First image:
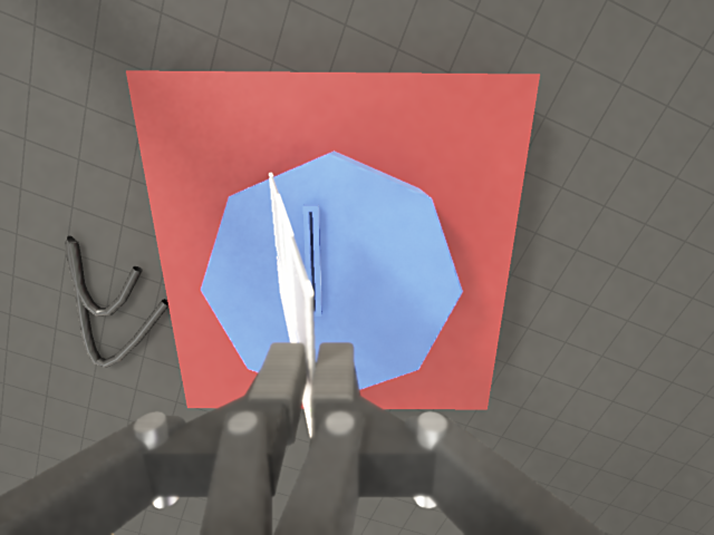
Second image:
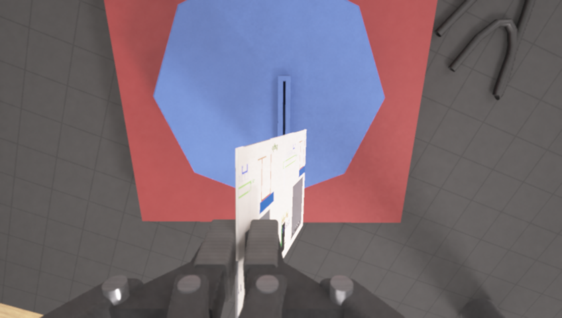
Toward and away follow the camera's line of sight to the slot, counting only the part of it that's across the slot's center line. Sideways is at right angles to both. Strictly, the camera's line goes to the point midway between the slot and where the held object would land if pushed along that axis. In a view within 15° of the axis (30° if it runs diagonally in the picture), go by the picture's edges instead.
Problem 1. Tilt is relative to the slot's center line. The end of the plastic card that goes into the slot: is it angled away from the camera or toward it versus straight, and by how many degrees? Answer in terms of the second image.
Away from the camera, 12.5°
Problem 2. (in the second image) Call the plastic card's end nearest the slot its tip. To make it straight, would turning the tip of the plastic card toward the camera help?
Yes
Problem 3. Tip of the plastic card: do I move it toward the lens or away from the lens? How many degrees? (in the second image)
Toward the lens, 12.5°
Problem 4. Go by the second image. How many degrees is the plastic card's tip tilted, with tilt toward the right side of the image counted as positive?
15.0°
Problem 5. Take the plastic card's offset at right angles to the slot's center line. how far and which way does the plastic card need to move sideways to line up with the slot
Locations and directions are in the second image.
7.6 mm left
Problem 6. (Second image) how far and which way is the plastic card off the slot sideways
7.6 mm right
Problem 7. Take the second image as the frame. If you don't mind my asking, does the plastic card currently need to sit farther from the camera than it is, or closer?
closer
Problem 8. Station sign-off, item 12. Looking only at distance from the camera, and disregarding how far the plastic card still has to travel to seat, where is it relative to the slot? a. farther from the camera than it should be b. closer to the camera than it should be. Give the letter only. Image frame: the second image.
a
